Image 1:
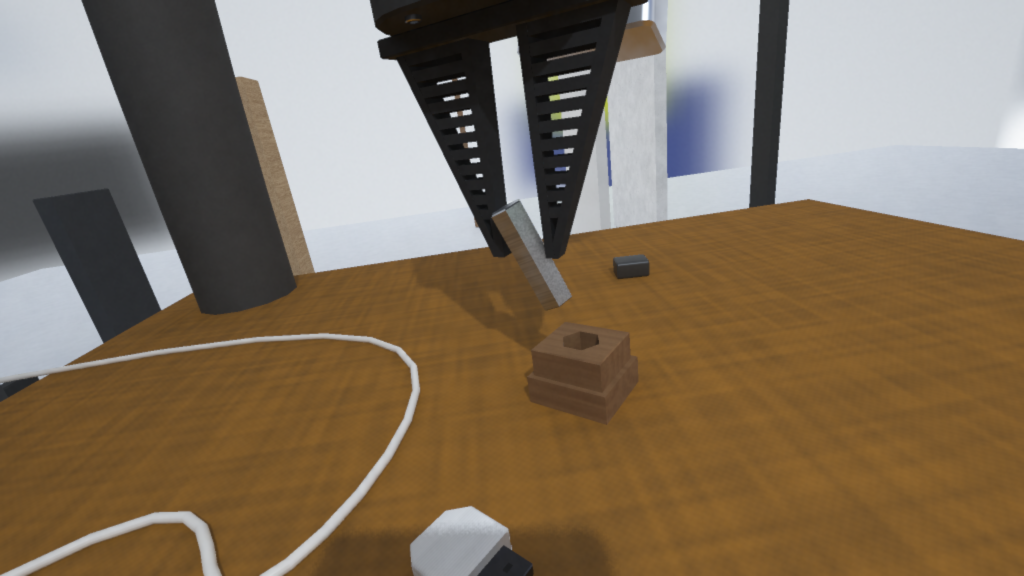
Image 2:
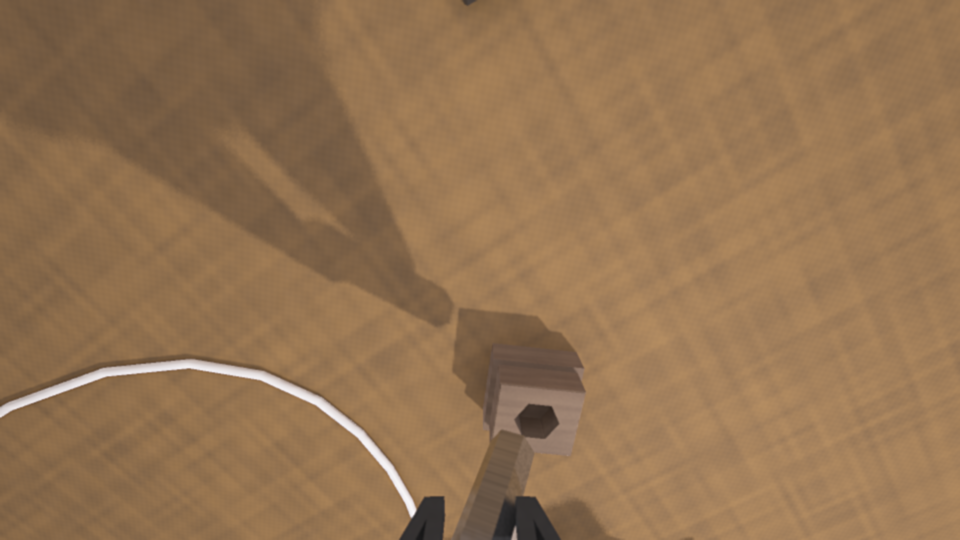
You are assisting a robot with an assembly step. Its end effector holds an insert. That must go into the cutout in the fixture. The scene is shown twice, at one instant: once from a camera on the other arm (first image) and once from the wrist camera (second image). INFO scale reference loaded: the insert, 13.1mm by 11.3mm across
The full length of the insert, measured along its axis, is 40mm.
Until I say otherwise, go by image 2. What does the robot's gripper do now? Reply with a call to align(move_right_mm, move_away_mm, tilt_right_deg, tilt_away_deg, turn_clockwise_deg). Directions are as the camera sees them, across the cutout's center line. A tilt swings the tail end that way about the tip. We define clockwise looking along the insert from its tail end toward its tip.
align(8.4, 4.6, 21, -5, 7)
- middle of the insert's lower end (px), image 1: x=557, y=301
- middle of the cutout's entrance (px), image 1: x=580, y=340
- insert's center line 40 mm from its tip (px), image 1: x=505, y=208
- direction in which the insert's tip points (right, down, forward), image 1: [0.49, 0.83, 0.26]
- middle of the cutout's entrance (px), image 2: x=536, y=421
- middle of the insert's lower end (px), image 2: x=512, y=445
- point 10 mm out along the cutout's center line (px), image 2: x=541, y=444
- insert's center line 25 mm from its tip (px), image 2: x=483, y=532
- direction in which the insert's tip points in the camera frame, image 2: [0.34, -0.42, 0.84]
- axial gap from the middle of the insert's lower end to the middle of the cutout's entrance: 14 mm
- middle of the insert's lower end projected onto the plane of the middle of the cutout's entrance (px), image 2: x=509, y=413
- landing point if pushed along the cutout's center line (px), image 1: x=561, y=334
